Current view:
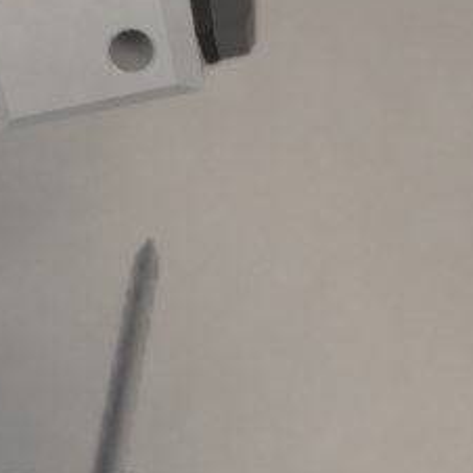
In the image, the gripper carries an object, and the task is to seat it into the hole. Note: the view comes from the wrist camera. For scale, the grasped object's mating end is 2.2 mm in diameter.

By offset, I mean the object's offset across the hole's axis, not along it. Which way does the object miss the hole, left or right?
right
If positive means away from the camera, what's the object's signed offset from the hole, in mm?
+2 mm
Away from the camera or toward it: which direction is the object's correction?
Toward the camera.
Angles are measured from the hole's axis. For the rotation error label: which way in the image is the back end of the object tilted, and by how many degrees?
Left, 6°
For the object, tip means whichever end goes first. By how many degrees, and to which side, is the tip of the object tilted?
6° to the right
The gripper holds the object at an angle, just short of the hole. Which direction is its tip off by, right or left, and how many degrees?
Right, 6 degrees
